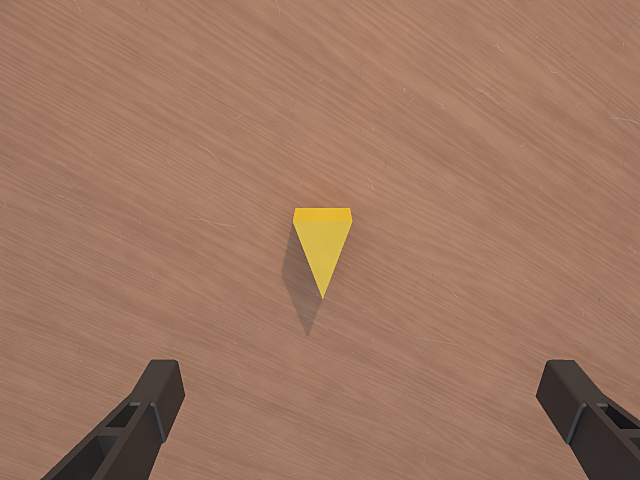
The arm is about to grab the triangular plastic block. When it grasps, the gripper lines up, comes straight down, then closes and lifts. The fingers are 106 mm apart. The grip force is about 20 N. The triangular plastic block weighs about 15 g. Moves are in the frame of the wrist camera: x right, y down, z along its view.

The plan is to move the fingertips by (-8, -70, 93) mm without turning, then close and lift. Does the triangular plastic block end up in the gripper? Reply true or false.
false
